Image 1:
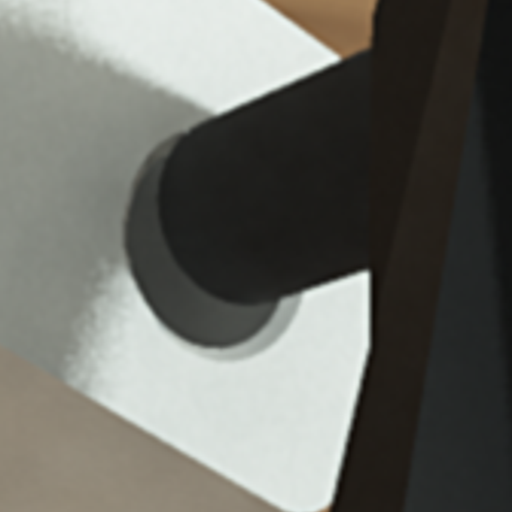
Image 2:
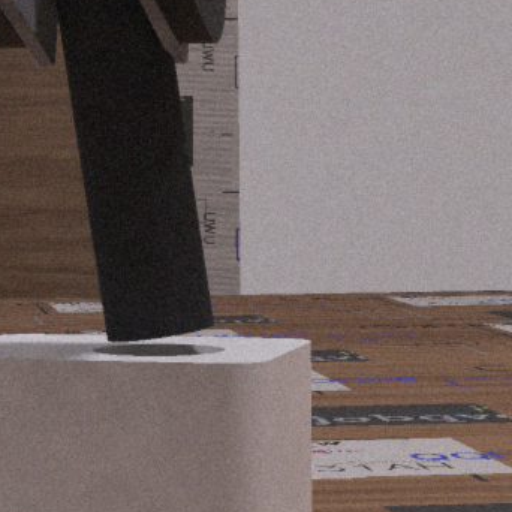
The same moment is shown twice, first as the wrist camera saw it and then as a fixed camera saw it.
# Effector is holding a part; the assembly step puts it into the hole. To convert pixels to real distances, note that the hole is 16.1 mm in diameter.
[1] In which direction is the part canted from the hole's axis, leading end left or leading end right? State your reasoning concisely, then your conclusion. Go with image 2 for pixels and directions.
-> Leading end at [160, 332]
30 mm back along its center line: [128, 119]
If it were straight, that would be at [158, 117]
The difference has a component of 30.1 px left
At about 7.2 px/mm, that's 30.1 / 7.2 = 4.2 mm
Its rear end leans asin(4.2 / 30) = 8° that way, so its leading end points right
Final answer: Right

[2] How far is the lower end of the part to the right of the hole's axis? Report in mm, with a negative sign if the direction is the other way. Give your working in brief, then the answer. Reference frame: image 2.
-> Leading end at [160, 332], hole at [158, 349]
Gap along the axis ≈ 2.2 mm
Pushed straight in, it lands at [160, 348]
Its miss has a component of 2.3 px right
Scale that way ≈ 7.19 px/mm
Offset = 2.3 / 7.19 = 0.3 mm
Final answer: 0.3

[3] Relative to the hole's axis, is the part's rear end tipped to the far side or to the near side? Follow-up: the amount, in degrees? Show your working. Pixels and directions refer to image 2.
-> If it were straight, the part would be seen about 85° from end-on
It's seen about 84° from end-on
Its rear end leans 85 - 84 = 1° to the near side, so its leading end points to the far side
Final answer: Near side, 1 degree

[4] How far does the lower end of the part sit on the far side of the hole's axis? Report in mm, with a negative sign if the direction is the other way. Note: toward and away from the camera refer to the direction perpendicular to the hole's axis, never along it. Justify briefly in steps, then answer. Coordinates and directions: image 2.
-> Image 2: leading end at [160, 332], hole at [158, 349]
Image 1: leading end at [242, 209], hole at [218, 243]
Let g be the gap along the axis, d the offset away from image 2's camera, and s the offset to the right in image 2
s ≈ 0.3 mm
In image 2 it looks 2.5 mm out along the axis: 1.0 g + 0.09 d = 2.5
In image 1 it looks -2.0 mm across the axis (down is positive): -0.9 d + 0.43 s = -2.0
Solving: g = 2.3 mm, d = 2.4 mm
Final answer: 2.4
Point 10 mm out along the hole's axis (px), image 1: [303, 218]
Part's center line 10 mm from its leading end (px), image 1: [313, 182]
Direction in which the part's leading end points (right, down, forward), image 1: [-0.62, 0.31, 0.72]
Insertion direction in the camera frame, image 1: [-0.72, 0.29, 0.63]
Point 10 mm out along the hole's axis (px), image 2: [158, 277]
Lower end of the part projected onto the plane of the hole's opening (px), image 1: [224, 214]
